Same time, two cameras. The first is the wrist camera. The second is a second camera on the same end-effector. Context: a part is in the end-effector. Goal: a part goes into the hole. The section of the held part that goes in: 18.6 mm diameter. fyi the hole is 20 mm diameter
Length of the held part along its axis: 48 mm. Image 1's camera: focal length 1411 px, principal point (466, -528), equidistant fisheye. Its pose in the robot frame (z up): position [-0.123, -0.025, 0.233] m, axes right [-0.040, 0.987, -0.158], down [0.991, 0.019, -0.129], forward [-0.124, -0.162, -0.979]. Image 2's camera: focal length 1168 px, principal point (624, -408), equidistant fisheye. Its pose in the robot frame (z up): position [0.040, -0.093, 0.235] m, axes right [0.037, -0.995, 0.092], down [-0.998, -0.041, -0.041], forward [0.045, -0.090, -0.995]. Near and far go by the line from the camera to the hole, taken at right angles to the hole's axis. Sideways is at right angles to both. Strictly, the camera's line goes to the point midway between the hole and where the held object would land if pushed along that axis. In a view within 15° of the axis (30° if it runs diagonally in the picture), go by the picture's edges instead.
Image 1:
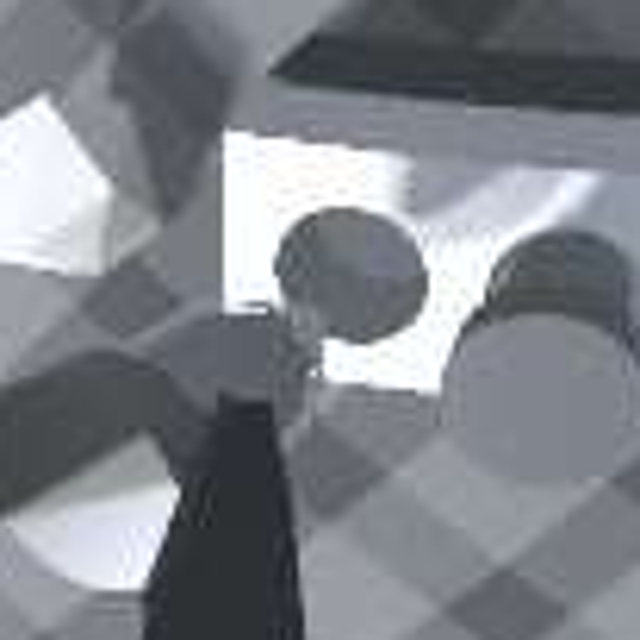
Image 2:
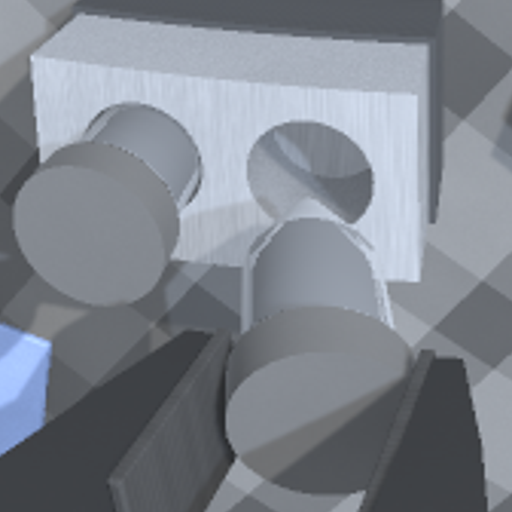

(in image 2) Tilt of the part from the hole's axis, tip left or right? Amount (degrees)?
Left, 12 degrees

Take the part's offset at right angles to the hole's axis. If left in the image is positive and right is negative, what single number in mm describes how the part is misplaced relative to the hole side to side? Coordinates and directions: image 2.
-1.4 mm

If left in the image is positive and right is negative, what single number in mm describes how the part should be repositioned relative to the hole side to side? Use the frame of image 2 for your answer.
+1.4 mm

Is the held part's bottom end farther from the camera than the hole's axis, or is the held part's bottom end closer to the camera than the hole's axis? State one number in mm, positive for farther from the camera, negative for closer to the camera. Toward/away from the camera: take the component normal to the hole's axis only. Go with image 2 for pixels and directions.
-1.5

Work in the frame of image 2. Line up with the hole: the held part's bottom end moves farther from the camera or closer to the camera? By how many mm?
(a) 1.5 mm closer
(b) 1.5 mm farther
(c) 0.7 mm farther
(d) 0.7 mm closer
b
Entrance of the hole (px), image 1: (350, 276)
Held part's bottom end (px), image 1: (309, 324)
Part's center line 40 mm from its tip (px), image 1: (122, 456)
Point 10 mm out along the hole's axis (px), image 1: (330, 309)
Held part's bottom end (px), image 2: (307, 211)
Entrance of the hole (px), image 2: (309, 178)
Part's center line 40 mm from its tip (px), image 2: (323, 385)
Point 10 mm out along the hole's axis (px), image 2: (298, 207)
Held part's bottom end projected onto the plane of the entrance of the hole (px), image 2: (320, 174)
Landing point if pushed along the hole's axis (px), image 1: (336, 281)

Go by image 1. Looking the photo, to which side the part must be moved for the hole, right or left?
Right

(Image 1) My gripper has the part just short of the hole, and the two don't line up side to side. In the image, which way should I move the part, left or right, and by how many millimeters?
Right, 1.2 mm

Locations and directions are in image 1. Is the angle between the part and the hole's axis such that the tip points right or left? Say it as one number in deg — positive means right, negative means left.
12

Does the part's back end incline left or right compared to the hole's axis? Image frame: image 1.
Left
